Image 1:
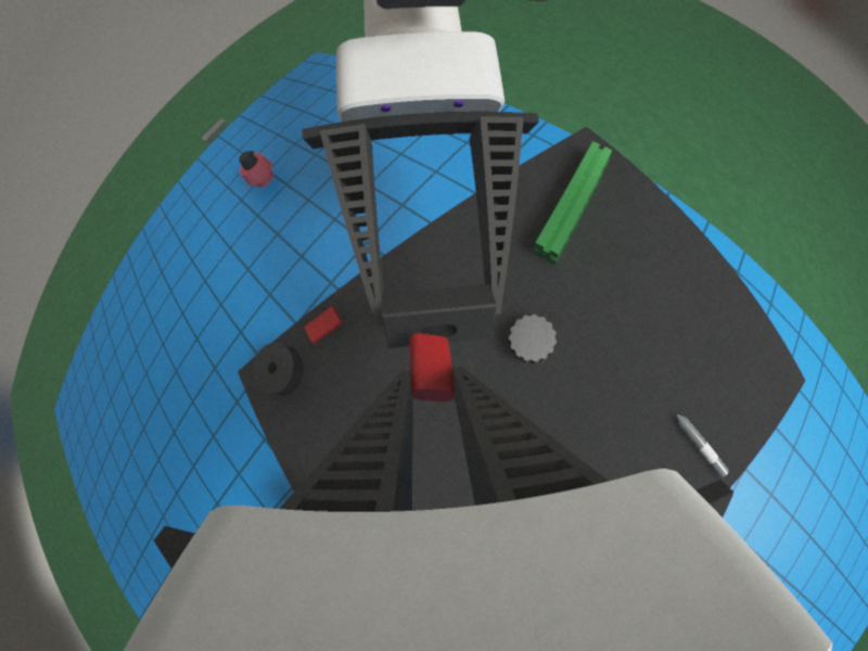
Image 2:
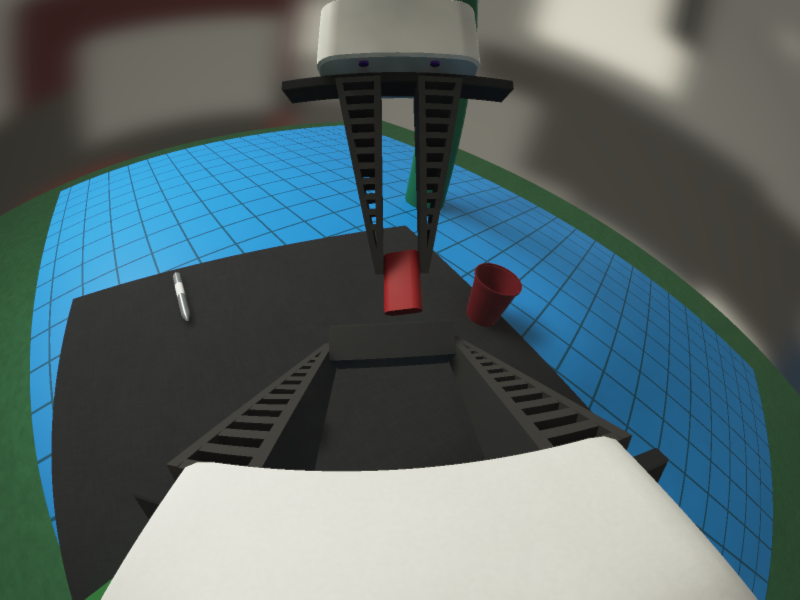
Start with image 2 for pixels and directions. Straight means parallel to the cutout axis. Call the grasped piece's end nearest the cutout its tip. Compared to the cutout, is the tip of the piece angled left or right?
Left.

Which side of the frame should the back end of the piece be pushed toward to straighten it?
Left

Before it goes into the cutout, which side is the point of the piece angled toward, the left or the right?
It's angled toward the left.

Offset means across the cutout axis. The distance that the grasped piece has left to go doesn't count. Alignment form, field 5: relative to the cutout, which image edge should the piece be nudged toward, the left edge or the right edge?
Left edge

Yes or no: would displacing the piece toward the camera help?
No

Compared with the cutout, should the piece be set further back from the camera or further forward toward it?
Further back

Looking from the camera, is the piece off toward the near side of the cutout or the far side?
Near side
